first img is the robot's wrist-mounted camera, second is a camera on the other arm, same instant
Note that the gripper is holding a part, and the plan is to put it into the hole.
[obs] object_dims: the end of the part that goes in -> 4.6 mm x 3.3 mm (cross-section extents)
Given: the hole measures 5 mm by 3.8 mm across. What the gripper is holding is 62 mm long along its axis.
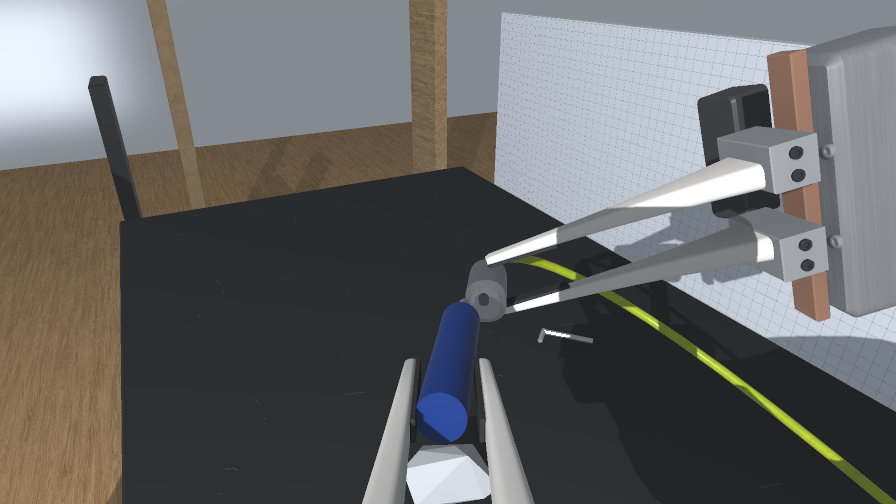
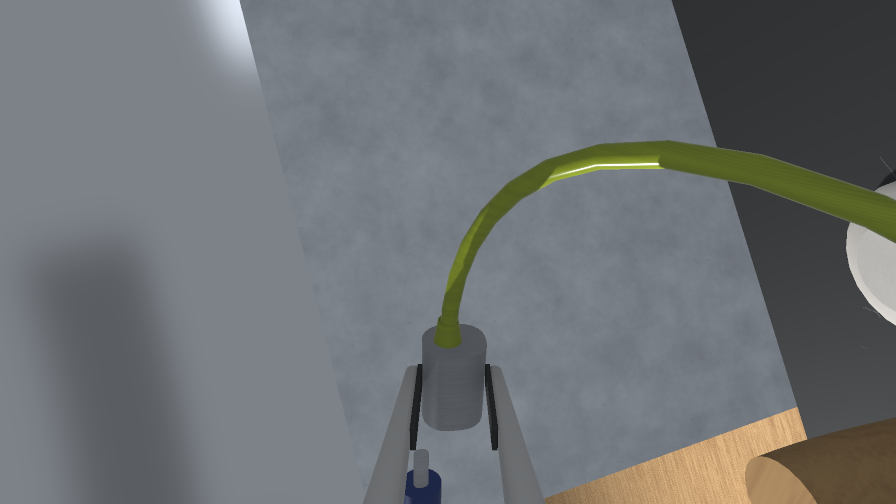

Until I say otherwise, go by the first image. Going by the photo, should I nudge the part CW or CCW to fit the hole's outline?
Nudge it 7.4° CCW.

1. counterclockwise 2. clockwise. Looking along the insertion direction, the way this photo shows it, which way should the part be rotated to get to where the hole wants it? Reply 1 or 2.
1

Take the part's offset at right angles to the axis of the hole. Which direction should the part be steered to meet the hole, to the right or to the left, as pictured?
It should be steered to the right.

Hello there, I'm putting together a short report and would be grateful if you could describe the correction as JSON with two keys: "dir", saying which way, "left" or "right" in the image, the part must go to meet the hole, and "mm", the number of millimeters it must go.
{"dir": "right", "mm": 6}

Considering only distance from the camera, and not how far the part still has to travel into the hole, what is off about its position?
It is too close to the camera
